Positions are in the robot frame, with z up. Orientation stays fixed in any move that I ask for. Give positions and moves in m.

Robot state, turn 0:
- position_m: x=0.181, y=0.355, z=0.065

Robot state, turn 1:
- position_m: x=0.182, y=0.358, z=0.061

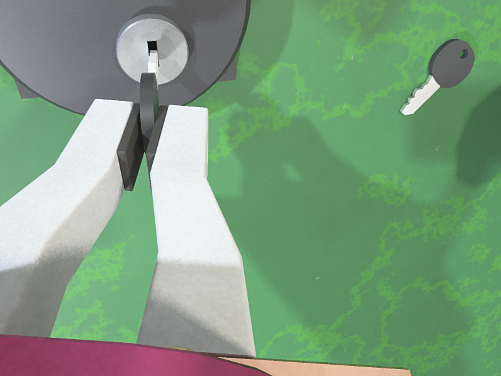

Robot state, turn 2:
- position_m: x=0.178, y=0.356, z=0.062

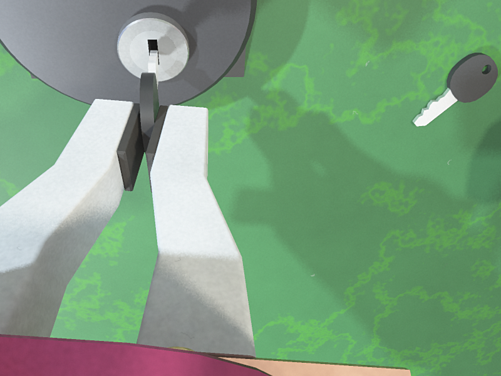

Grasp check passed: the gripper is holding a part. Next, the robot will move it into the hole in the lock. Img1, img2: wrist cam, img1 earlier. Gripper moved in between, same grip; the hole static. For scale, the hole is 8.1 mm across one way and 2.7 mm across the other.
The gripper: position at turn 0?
x=0.181, y=0.355, z=0.065
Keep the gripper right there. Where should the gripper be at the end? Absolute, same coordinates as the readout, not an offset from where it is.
x=0.178, y=0.356, z=0.062
